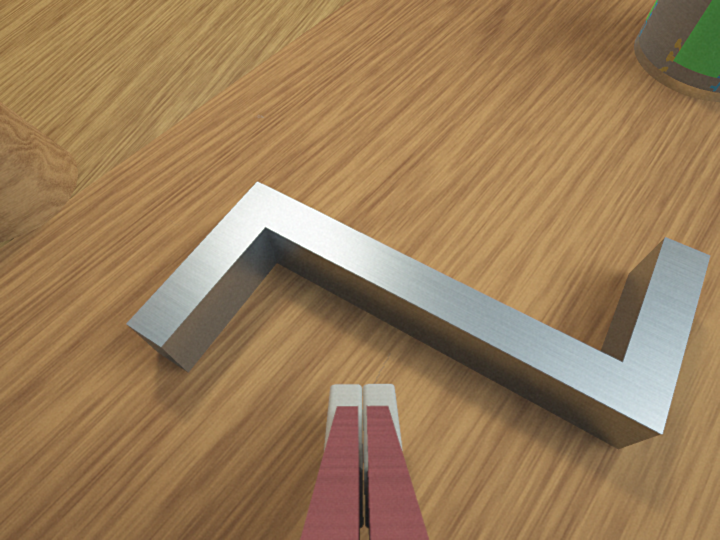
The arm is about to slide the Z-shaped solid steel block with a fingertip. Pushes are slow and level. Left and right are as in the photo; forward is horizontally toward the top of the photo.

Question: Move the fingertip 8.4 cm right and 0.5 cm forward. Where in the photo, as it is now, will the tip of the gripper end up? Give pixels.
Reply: (648, 391)

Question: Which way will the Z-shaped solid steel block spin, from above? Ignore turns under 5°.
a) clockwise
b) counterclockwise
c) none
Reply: b
